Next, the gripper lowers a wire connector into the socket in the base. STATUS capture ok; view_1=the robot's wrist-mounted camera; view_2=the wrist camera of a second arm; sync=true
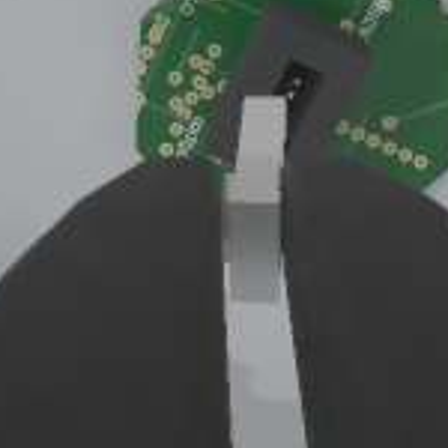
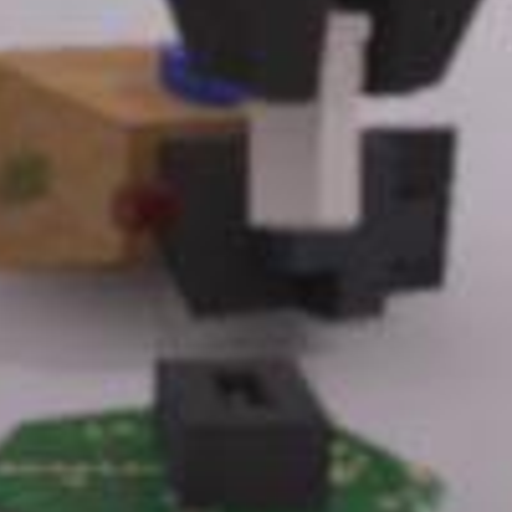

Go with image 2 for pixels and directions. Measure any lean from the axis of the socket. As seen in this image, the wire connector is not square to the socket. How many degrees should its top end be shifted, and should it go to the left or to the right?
3.0 degrees, to the right

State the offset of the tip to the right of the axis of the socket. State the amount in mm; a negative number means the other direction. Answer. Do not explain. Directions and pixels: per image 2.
4.7

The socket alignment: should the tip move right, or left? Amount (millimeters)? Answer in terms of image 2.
left, 4.7 mm

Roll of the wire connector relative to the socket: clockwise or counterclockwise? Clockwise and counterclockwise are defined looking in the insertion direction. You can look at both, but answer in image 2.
counterclockwise

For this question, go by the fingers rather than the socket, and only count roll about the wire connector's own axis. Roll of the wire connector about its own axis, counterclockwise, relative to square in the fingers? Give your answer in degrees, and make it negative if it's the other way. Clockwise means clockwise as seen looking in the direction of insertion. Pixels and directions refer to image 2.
1.2

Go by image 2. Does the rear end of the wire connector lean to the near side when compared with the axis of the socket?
no

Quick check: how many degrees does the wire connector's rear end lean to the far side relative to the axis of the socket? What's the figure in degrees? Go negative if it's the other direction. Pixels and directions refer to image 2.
14.5
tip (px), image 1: [264, 136]
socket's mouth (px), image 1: [288, 106]
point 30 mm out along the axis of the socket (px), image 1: [310, 208]
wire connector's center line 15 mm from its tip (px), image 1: [257, 221]
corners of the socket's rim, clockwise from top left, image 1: [290, 58], [326, 74], [286, 152], [250, 137]
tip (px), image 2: [302, 226]
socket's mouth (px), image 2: [242, 389]
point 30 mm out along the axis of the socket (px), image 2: [263, 85]
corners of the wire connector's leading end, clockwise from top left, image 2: [249, 225], [319, 225], [357, 226], [286, 227]
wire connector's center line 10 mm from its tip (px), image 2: [304, 121]
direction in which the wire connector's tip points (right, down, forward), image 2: [-0.02, 1.00, -0.01]
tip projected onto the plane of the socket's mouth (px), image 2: [290, 392]
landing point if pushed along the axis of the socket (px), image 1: [257, 87]

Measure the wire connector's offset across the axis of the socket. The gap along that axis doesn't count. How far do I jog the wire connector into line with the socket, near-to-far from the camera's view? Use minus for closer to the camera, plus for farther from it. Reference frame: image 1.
+3.2 mm

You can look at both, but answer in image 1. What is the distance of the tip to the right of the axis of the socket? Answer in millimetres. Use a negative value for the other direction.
-3.5

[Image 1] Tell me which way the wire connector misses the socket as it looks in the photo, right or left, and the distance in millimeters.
Left, 3.5 millimeters
